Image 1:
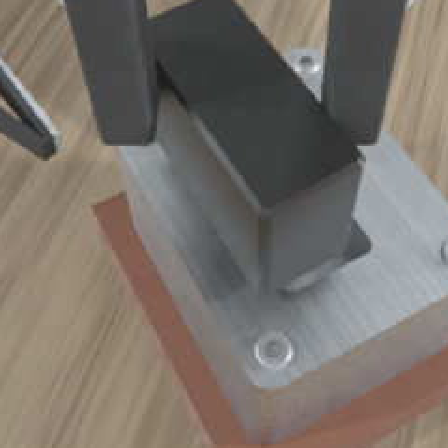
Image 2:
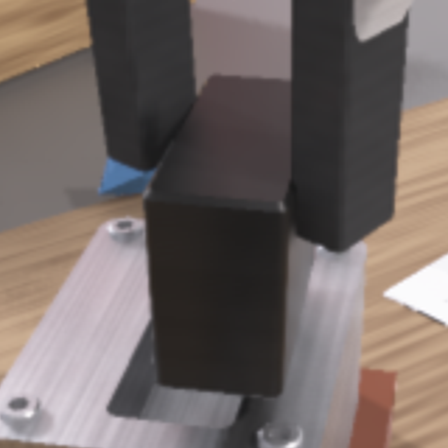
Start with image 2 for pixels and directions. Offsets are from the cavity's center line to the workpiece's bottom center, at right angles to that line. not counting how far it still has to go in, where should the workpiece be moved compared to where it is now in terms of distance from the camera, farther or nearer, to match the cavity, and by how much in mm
farther, 1.4 mm

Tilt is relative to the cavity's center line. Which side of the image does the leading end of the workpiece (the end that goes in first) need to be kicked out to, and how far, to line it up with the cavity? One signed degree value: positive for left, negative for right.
-2°

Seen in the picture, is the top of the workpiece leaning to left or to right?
right

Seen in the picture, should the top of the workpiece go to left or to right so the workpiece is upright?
left

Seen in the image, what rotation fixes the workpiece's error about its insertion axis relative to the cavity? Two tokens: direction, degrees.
clockwise 2

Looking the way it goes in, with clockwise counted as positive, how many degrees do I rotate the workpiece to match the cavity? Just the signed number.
+2

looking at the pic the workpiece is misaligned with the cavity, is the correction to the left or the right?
to the left

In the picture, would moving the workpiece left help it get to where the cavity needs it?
Yes

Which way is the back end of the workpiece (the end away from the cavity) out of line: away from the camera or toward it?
Away from the camera

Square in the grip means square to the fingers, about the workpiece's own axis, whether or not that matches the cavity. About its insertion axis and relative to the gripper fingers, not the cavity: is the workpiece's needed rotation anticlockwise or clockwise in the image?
clockwise

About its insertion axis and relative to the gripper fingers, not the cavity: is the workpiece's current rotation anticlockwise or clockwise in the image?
anticlockwise
